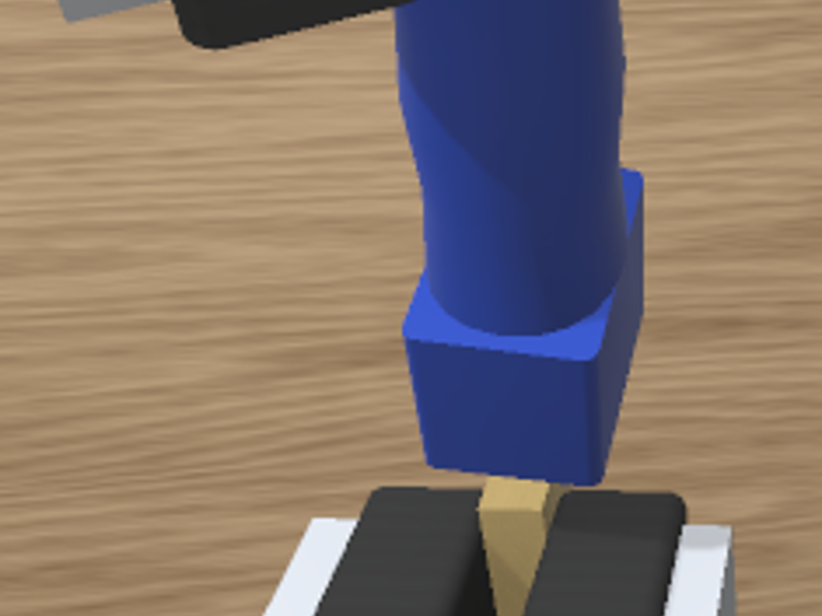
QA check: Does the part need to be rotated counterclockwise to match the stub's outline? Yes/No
Yes
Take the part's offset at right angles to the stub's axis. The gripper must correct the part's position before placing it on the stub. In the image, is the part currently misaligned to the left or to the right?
To the right
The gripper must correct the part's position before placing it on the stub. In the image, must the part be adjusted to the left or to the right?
To the left
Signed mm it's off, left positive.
-1.9 mm
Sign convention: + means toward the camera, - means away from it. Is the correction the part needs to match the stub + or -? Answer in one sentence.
The correction is -.
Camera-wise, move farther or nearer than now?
Farther
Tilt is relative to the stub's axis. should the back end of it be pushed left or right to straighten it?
left
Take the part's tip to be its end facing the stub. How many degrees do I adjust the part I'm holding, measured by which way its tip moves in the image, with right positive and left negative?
2°
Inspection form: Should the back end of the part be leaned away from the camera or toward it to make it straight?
The back end should be leaned 14° away from the camera.
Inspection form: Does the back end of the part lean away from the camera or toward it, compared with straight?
The back end leans 14° toward the camera.
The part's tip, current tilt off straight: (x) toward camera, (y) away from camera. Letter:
y
